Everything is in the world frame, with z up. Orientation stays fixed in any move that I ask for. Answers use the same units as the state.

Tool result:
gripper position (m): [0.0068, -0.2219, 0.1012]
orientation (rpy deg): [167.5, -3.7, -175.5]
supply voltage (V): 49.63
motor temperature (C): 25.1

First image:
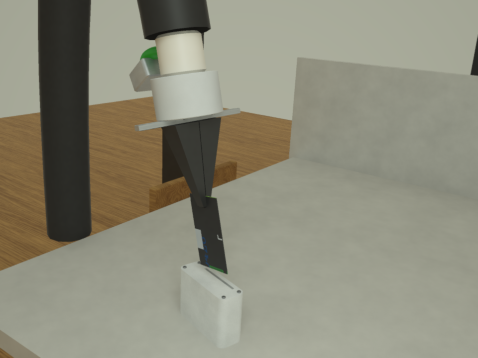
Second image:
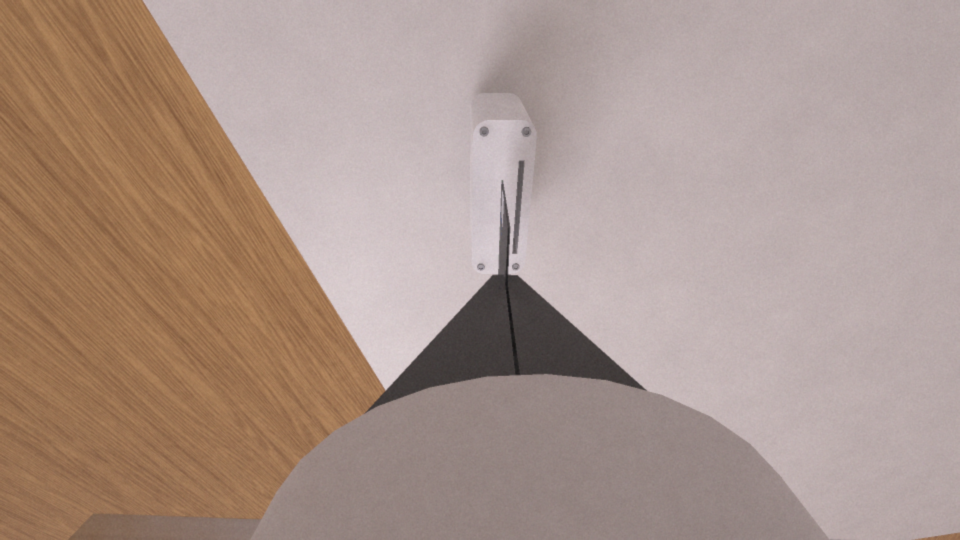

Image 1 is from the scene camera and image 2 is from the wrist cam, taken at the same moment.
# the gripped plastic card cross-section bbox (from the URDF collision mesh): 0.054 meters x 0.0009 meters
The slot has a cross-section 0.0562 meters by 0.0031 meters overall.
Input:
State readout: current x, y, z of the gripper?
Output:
[0.0068, -0.2219, 0.1012]
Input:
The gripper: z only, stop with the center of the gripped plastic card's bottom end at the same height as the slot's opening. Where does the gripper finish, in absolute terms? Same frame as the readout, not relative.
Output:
[0.0068, -0.2219, 0.0843]
